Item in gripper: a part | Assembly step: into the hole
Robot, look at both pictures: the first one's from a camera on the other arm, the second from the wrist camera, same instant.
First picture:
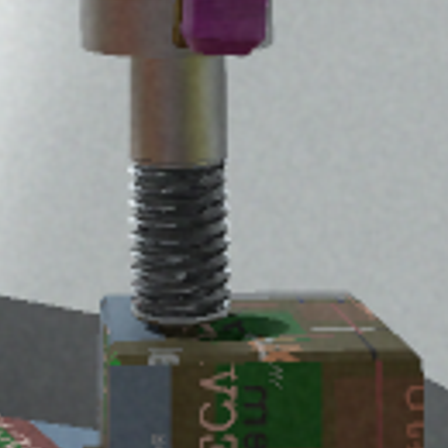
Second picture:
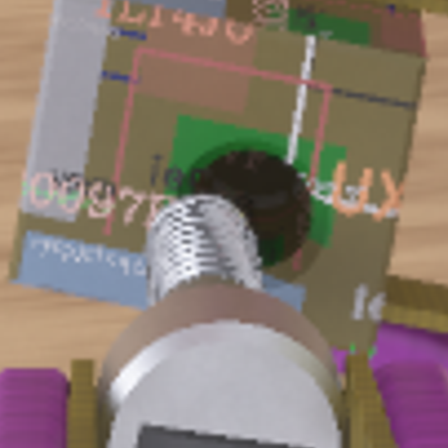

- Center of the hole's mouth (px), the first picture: (218, 326)
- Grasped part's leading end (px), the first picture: (181, 312)
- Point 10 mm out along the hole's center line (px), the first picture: (218, 236)
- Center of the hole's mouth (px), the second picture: (250, 215)
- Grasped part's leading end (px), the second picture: (199, 244)
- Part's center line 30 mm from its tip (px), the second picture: (217, 394)
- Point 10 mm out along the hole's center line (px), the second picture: (246, 255)
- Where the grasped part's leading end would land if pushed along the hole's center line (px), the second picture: (200, 241)
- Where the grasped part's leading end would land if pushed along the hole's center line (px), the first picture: (181, 319)
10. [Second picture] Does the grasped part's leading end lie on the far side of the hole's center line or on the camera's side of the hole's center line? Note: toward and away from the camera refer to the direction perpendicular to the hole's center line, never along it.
Far side
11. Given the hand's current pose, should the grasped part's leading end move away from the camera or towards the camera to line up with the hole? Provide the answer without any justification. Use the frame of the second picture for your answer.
Towards
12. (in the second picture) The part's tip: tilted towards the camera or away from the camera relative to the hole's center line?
Towards
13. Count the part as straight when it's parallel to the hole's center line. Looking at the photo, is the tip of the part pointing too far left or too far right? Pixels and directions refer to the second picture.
It's pointing too far left.
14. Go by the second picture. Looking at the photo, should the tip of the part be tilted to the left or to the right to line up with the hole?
To the right.
